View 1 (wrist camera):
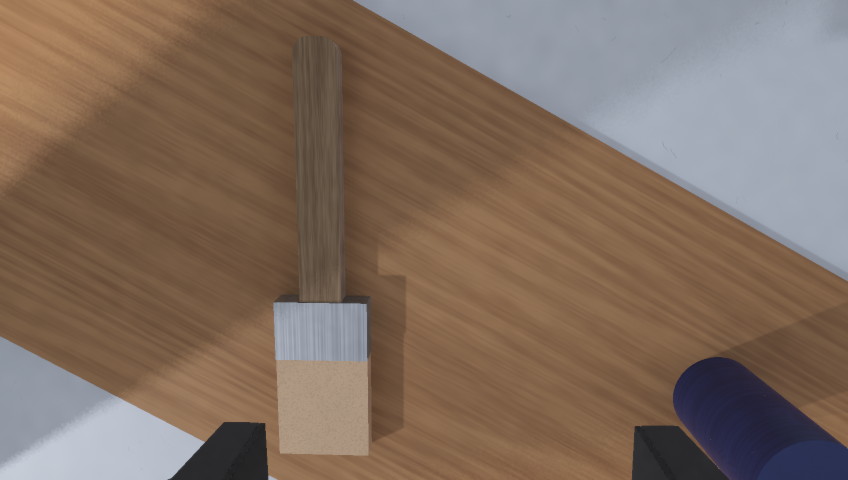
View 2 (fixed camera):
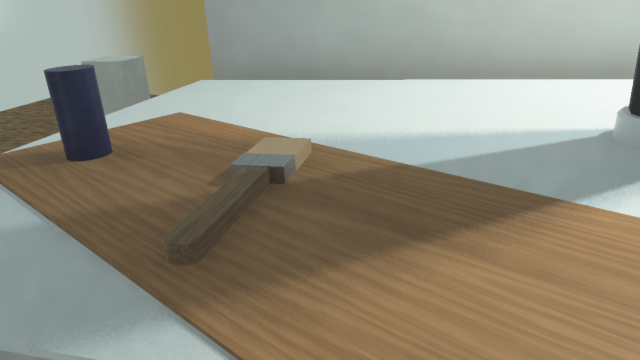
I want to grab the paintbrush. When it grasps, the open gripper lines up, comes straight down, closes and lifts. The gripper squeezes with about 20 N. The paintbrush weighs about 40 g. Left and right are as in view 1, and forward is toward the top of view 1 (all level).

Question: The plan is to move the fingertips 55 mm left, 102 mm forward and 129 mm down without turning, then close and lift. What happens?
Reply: It's held firmly, and lifts cleanly.

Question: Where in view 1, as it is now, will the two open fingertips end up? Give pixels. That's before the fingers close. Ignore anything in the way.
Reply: (214, 66) and (419, 63)

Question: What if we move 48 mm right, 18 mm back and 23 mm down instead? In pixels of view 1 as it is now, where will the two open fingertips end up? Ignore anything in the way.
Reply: (465, 472) and (782, 476)

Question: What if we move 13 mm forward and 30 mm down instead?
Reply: (295, 355) and (603, 356)

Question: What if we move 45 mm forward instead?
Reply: (258, 269) and (644, 268)

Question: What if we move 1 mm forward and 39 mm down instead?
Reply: (304, 384) and (593, 386)

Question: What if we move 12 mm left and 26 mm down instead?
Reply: (252, 405) and (562, 407)

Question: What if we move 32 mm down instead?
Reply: (298, 396) and (599, 398)

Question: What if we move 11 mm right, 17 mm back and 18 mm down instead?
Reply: (330, 476) and (650, 479)

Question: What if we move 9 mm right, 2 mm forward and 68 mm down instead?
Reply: (349, 346) and (601, 347)
